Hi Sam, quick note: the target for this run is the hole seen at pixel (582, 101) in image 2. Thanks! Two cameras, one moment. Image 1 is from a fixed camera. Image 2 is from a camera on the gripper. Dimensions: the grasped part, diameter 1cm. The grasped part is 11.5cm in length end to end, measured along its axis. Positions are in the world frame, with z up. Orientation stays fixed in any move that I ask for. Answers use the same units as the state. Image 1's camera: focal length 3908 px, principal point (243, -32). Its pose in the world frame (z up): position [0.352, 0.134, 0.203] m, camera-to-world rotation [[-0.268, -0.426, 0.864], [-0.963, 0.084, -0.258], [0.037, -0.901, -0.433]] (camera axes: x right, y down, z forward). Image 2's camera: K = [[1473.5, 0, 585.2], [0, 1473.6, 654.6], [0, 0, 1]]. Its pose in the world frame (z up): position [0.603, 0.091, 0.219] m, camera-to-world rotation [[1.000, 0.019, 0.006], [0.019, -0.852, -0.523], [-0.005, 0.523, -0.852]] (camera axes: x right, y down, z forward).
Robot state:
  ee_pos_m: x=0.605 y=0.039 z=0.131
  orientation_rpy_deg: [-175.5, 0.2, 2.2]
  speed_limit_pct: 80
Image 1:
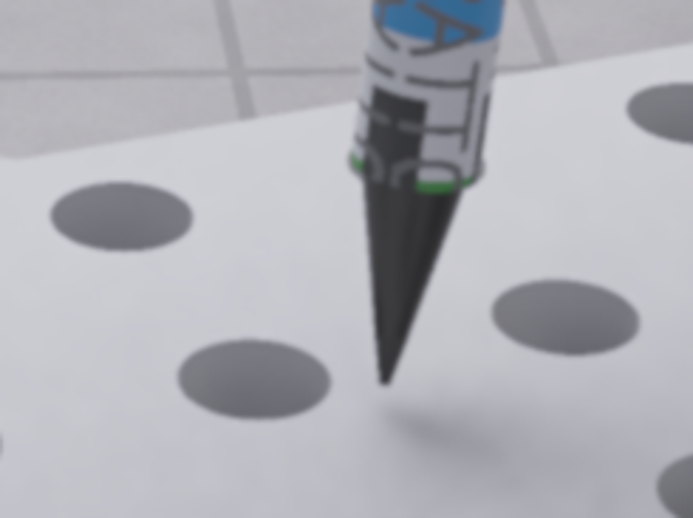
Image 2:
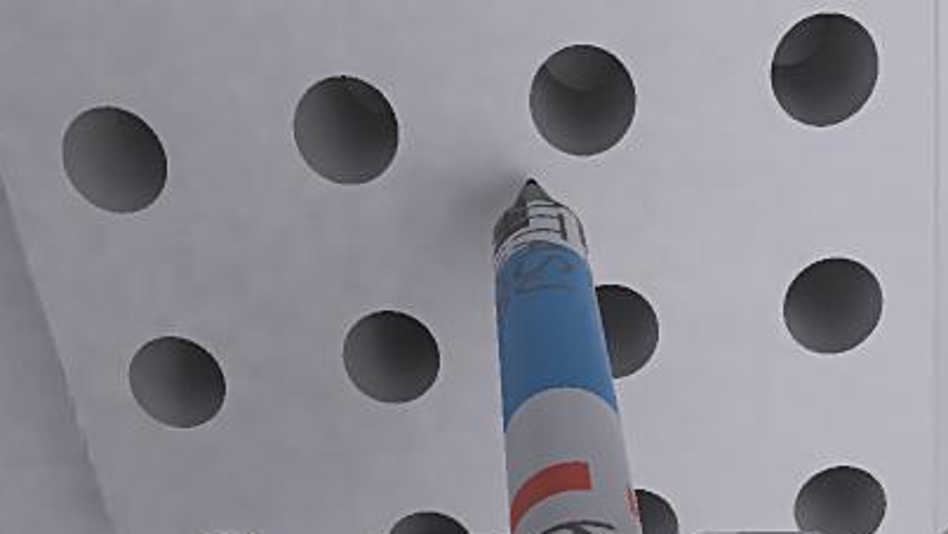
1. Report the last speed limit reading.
80%
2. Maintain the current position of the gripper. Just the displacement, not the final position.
x=0.000 y=0.000 z=0.000
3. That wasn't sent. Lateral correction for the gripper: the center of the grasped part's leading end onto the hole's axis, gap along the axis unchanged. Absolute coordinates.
x=0.611 y=0.048 z=0.131
